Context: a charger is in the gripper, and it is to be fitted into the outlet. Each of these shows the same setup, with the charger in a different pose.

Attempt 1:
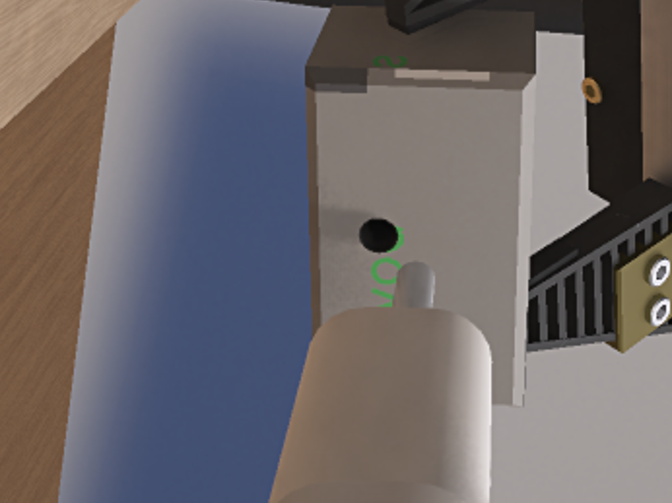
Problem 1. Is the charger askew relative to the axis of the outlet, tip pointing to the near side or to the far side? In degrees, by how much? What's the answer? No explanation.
far side, 1°

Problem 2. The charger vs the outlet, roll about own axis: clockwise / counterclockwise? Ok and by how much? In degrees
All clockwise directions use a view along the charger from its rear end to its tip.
0°

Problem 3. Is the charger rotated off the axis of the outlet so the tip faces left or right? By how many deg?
left, 1°

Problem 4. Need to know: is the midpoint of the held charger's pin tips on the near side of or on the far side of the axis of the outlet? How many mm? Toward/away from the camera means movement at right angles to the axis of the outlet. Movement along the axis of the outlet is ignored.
near side, 2 mm

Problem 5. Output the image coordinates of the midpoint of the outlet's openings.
(379, 303)

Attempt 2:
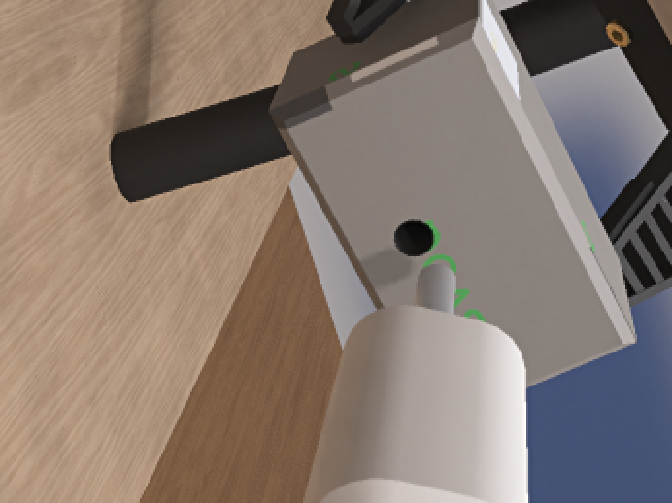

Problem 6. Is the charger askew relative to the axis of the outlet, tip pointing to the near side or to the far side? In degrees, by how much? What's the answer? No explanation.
near side, 2°

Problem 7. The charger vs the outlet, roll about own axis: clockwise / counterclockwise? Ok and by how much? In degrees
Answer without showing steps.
clockwise, 40°

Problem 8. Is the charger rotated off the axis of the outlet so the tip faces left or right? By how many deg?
right, 1°

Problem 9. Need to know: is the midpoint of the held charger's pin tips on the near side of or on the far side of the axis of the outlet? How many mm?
far side, 2 mm

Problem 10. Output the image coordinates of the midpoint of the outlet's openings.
(448, 302)

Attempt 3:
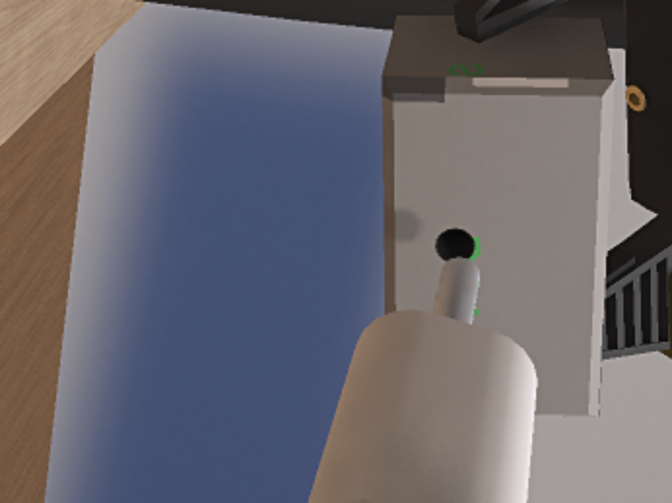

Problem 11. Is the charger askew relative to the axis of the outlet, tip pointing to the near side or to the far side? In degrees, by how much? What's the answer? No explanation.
near side, 3°

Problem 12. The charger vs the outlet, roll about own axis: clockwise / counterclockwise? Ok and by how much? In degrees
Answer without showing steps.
clockwise, 15°

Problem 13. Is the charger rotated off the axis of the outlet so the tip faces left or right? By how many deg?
right, 4°

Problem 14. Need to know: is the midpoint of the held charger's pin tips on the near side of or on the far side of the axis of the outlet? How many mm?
near side, 3 mm

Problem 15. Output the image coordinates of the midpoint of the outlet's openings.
(454, 314)

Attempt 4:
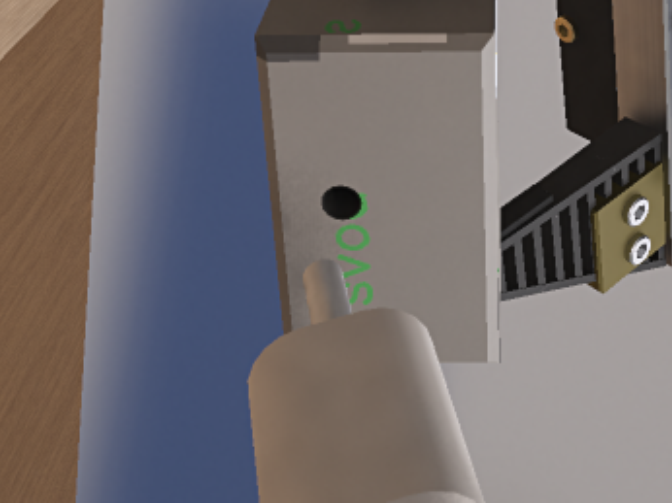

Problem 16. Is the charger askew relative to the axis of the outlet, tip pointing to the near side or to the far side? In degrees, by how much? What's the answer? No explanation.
far side, 5°

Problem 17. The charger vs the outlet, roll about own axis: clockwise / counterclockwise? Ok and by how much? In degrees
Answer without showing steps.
counterclockwise, 7°

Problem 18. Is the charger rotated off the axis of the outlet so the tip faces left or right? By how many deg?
left, 15°

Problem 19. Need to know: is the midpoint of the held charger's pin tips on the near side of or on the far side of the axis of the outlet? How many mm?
far side, 3 mm

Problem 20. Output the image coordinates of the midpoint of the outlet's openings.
(346, 269)

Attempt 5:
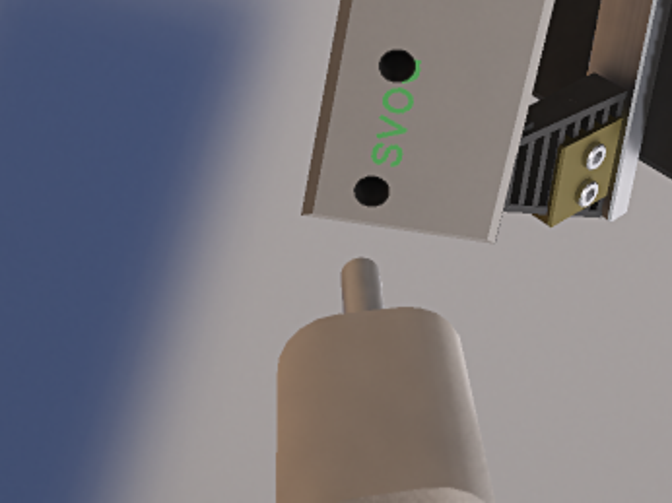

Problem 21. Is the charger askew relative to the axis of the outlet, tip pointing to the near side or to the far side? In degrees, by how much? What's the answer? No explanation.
far side, 1°

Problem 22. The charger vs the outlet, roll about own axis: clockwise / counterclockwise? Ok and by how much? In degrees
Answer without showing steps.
counterclockwise, 12°

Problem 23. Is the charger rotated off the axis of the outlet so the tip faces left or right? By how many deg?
left, 6°

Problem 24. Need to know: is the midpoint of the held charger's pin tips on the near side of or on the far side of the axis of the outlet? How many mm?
far side, 13 mm

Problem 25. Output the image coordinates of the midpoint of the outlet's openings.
(384, 129)

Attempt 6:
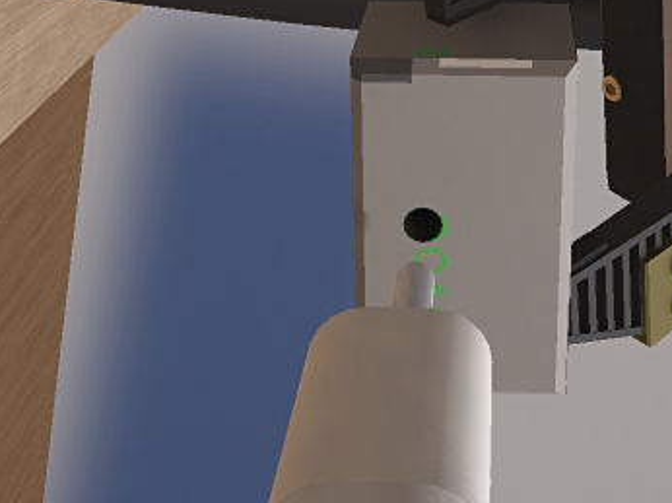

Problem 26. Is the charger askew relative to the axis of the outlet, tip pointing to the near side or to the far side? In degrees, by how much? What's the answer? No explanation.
0°

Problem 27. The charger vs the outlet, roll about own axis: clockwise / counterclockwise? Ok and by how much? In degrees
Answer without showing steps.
0°

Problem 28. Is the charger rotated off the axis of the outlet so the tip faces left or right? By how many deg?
0°

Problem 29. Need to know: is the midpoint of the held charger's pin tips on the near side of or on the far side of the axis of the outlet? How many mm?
0 mm

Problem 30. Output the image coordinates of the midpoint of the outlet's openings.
(423, 292)

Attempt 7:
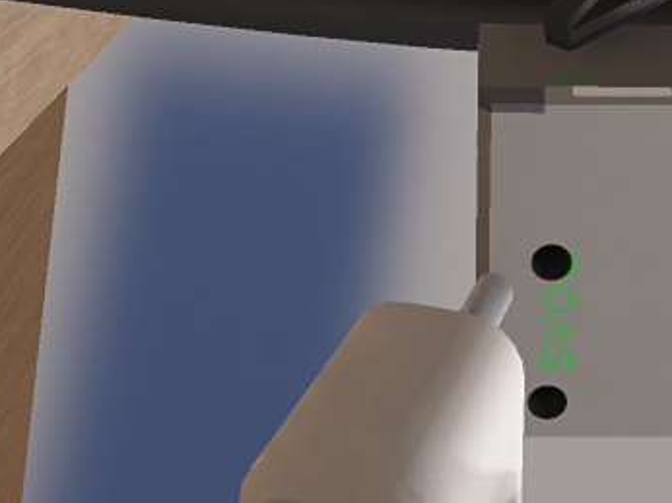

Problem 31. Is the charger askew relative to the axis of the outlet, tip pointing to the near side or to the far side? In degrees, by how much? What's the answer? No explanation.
far side, 3°

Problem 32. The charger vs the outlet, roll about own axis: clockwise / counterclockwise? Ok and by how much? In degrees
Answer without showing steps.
0°

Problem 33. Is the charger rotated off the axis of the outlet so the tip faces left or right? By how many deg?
right, 17°

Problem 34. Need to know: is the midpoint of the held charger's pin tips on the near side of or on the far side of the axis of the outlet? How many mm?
far side, 1 mm

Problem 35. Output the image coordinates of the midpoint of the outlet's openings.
(549, 333)

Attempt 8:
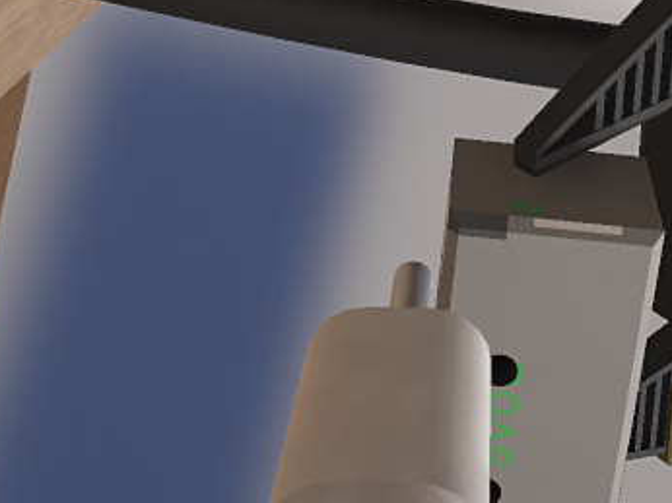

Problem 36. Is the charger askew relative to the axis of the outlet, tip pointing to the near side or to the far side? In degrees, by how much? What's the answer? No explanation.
0°

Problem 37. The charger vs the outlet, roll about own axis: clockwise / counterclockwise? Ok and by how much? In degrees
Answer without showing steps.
counterclockwise, 6°

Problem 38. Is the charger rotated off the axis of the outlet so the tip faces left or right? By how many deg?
0°

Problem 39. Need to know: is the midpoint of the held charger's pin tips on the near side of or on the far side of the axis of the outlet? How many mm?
near side, 21 mm

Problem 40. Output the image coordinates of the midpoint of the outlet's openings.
(491, 432)
